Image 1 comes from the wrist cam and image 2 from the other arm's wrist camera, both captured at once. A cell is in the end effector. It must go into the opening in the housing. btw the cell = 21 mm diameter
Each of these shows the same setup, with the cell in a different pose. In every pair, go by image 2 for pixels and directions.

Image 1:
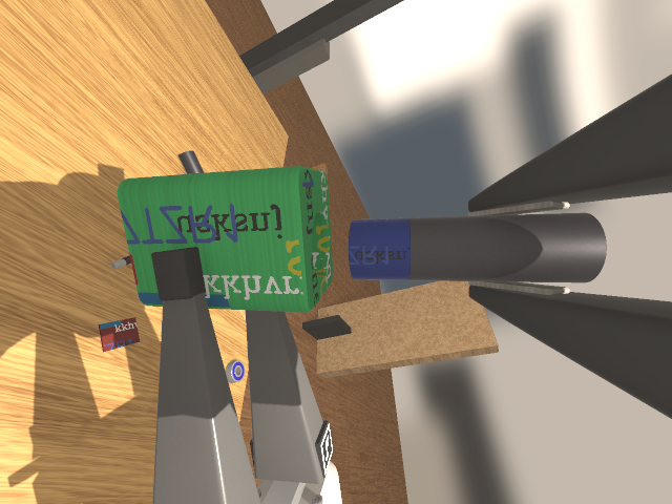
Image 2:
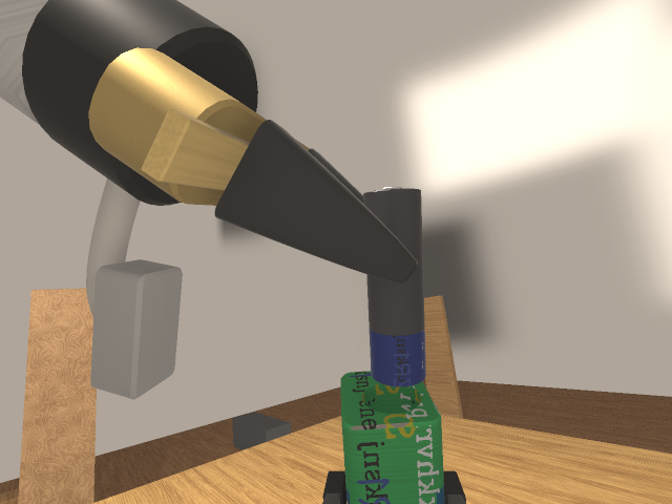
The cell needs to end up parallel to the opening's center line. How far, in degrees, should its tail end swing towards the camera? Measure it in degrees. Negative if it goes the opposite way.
0

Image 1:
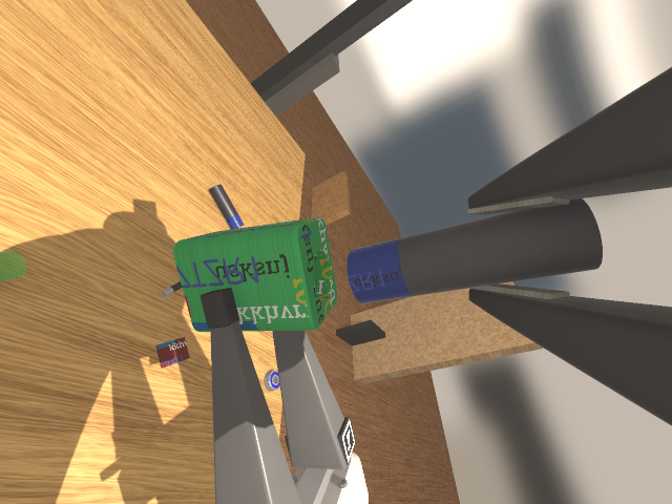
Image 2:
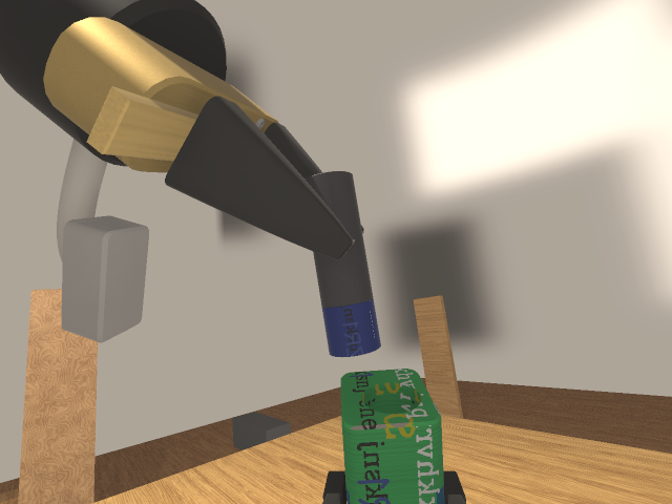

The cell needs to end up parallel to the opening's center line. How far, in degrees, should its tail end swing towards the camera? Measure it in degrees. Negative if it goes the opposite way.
8

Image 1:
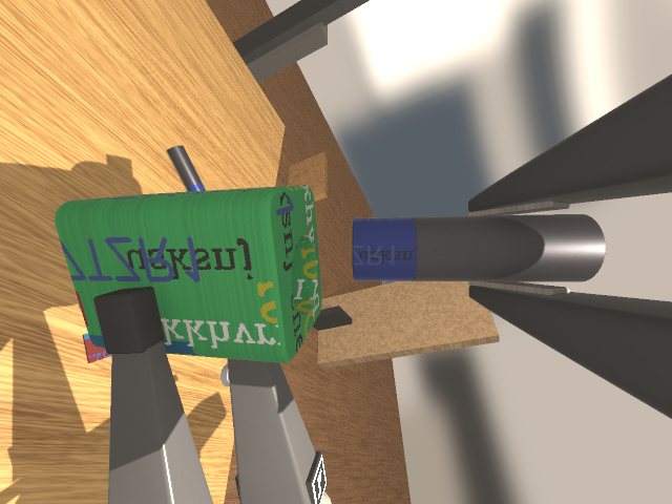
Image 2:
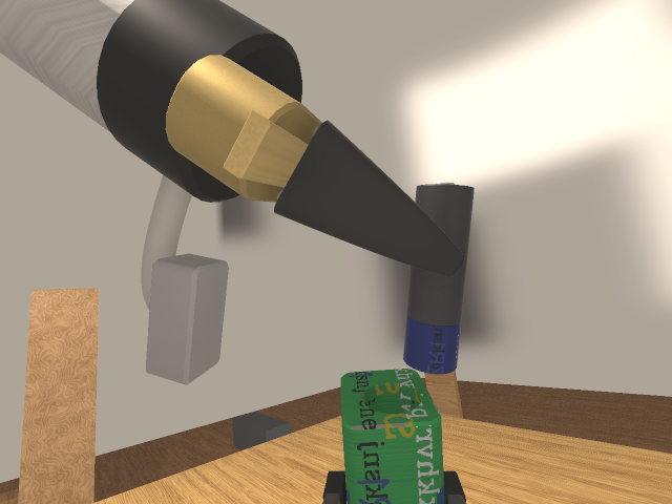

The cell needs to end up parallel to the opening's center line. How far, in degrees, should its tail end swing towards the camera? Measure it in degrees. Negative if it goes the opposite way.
0

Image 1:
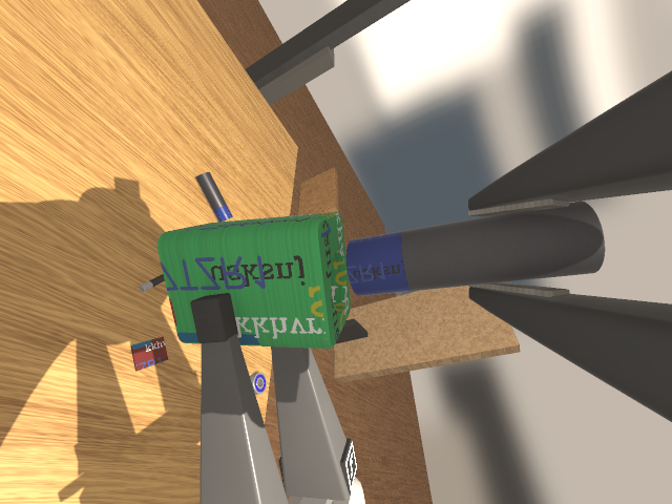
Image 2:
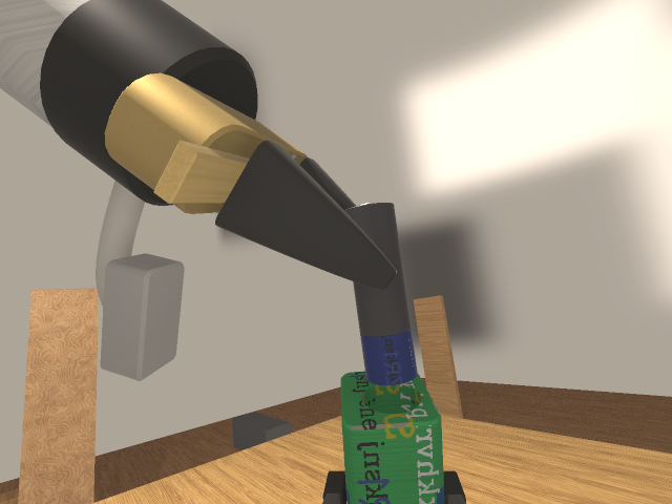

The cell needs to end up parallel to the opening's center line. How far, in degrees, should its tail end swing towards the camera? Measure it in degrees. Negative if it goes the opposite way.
6

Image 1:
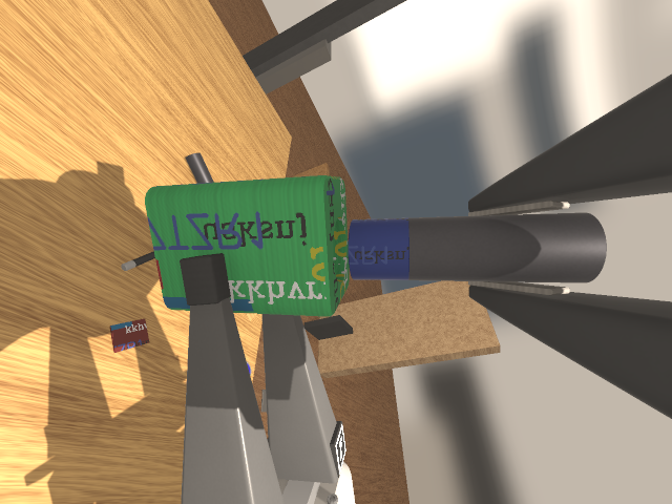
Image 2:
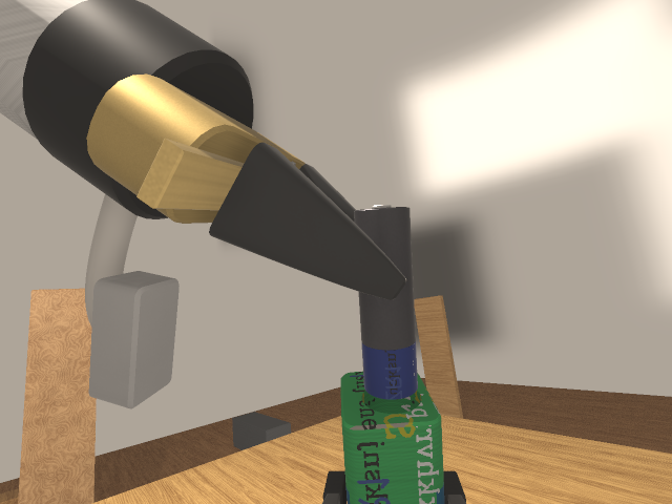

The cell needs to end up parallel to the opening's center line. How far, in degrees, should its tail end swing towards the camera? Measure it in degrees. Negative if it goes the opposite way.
0

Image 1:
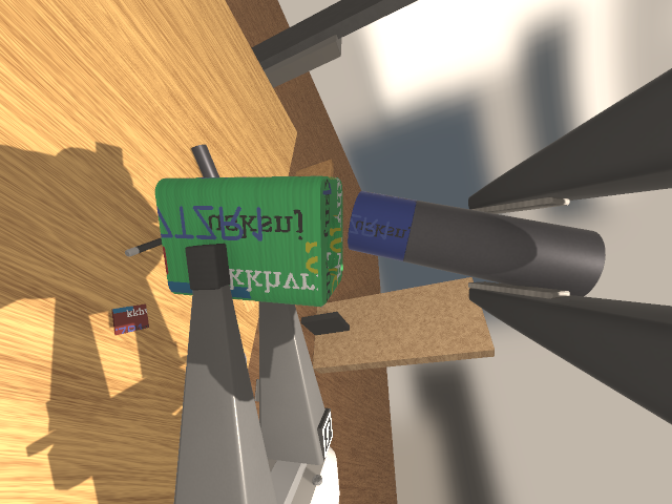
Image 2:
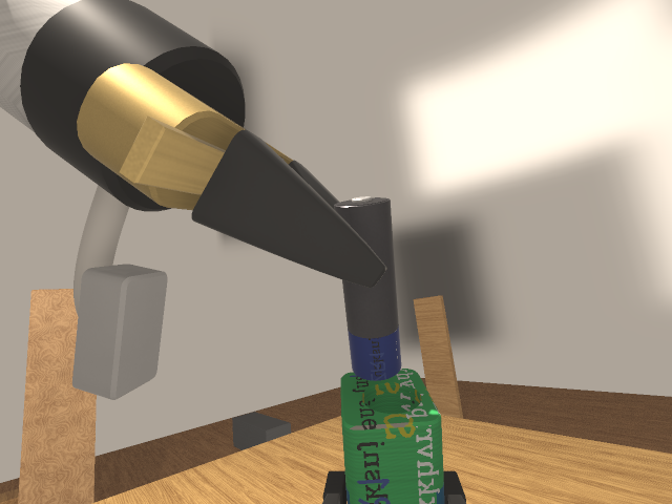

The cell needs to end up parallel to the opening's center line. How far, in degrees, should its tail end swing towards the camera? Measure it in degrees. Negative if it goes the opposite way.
-10
